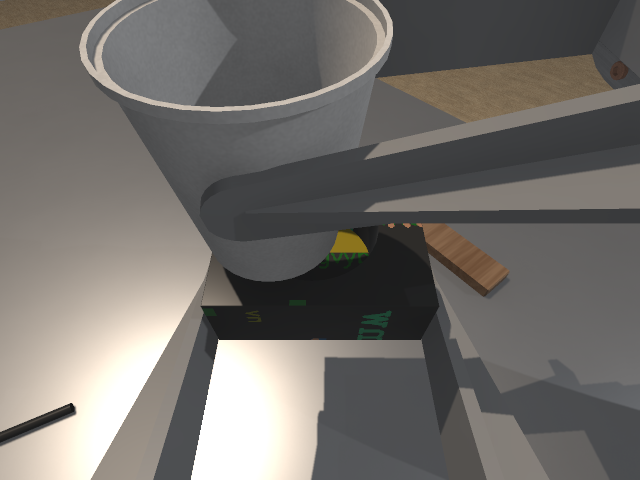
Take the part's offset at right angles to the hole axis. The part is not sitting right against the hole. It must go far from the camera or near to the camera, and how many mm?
Far from the camera, by 6.3 mm.
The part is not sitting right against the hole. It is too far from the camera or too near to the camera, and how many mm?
Too near to the camera, by 6.3 mm.
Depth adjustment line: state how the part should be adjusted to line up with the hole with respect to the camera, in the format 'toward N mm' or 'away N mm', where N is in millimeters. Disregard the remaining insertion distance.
away 6.3 mm
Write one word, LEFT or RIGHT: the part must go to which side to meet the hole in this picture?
RIGHT
